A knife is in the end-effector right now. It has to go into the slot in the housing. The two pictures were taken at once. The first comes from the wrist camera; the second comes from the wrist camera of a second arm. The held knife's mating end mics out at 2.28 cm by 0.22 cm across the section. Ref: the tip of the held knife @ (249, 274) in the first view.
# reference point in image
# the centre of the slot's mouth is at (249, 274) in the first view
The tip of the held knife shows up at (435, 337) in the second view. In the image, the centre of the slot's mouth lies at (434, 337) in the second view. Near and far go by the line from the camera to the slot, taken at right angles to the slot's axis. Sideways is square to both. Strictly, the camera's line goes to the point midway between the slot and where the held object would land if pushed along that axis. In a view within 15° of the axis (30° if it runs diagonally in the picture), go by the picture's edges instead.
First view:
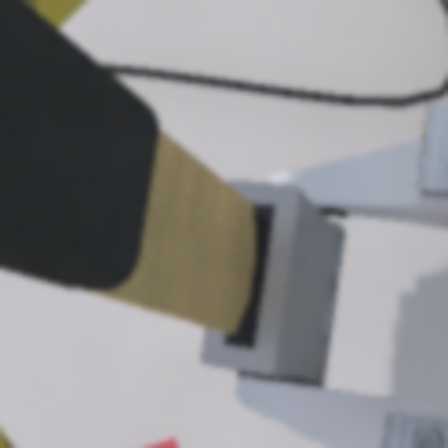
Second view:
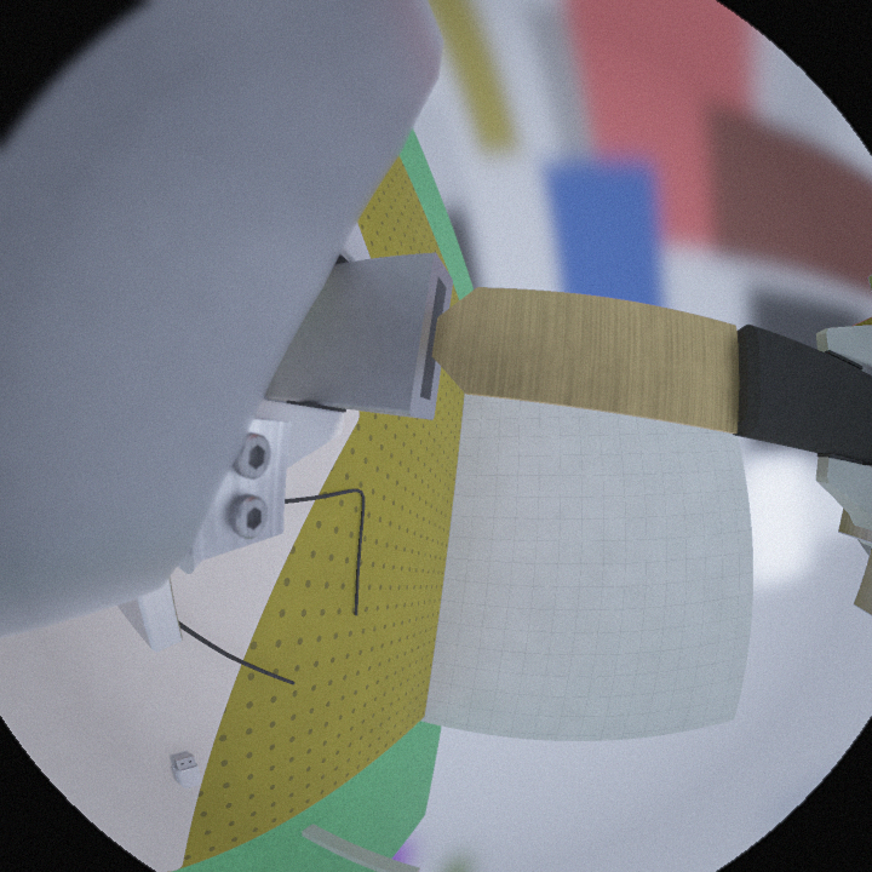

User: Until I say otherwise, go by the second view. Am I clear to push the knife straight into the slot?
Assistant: Yes. It's lined up and straight, so push it straight in.
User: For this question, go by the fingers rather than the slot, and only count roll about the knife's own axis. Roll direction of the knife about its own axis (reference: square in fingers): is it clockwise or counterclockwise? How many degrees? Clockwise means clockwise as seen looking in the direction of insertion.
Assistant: 0°
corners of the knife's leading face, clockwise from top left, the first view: (249, 250), (255, 251), (248, 298), (242, 298)
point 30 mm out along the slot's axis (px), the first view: (198, 246)
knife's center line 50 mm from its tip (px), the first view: (150, 220)
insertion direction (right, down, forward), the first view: [0.27, 0.05, 0.96]
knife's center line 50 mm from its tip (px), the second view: (675, 364)
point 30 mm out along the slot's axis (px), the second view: (580, 349)
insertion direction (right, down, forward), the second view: [-0.94, -0.14, 0.32]
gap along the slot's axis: 0.3 mm
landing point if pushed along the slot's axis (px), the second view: (434, 337)
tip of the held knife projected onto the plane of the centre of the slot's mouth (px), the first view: (249, 274)
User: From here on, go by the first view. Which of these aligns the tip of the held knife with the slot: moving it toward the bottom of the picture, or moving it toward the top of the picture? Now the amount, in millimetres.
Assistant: 0.0 mm
